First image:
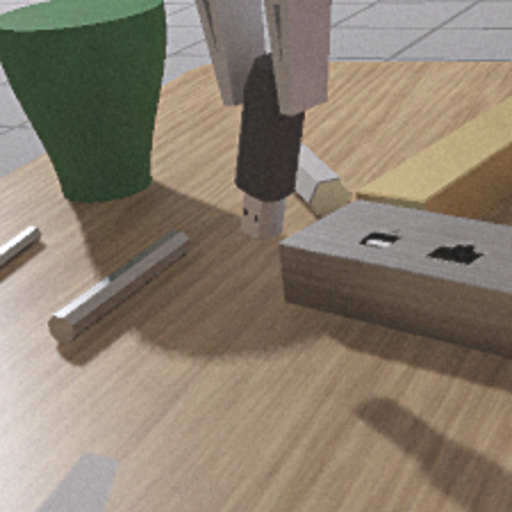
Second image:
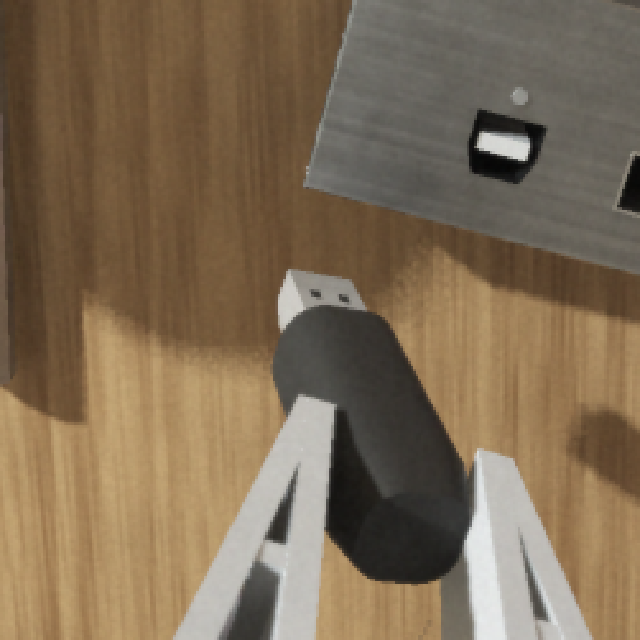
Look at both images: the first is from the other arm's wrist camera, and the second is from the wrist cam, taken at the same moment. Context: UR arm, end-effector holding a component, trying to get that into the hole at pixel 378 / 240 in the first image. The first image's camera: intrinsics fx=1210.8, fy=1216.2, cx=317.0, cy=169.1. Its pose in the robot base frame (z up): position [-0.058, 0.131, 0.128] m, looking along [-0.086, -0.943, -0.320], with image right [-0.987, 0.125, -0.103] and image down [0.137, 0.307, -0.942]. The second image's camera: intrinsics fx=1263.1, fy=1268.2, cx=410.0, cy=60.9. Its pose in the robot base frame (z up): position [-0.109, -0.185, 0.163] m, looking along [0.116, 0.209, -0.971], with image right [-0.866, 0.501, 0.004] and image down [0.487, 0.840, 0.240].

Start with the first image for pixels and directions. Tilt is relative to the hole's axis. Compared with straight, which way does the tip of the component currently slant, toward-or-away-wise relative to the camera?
Away from the camera

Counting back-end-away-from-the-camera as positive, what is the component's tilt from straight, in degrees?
-11 degrees

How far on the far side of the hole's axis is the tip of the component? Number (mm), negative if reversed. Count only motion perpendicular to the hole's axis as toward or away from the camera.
-5

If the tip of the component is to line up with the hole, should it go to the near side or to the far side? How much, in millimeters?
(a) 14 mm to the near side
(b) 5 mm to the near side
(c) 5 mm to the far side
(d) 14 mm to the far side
c

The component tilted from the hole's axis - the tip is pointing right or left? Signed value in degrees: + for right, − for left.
-12

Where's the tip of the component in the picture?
(259, 230)

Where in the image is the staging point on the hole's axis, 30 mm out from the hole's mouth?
(367, 121)

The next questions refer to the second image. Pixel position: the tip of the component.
(310, 300)

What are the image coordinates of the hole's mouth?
(503, 148)

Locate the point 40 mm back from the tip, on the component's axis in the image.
(402, 514)

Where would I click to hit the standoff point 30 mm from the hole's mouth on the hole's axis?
(526, 241)

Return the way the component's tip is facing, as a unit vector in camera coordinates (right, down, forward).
[-0.28, -0.31, 0.91]

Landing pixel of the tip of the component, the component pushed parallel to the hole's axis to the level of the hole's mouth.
(314, 274)

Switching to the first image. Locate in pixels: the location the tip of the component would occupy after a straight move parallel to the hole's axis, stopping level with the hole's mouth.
(263, 261)

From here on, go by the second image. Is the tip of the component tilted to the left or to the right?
The tip is tilted to the left.

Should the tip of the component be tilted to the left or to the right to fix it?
The tip should be tilted to the right.
